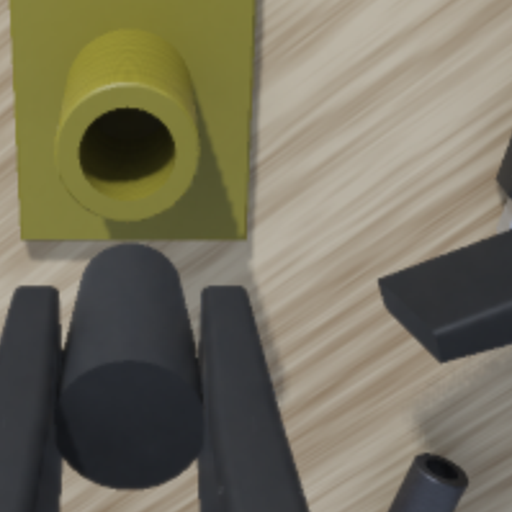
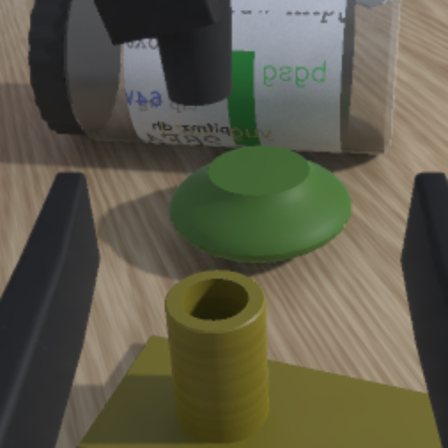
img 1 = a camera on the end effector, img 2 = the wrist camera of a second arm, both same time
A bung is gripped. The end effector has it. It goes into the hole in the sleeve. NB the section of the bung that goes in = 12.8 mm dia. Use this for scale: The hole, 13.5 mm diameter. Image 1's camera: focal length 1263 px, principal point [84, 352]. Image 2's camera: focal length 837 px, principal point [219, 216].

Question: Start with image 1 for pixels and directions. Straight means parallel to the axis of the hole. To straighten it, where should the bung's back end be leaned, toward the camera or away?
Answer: It should be leaned toward the camera.
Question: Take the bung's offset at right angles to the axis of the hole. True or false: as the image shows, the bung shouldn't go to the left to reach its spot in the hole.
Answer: False
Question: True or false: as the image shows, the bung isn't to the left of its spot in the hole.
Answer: True
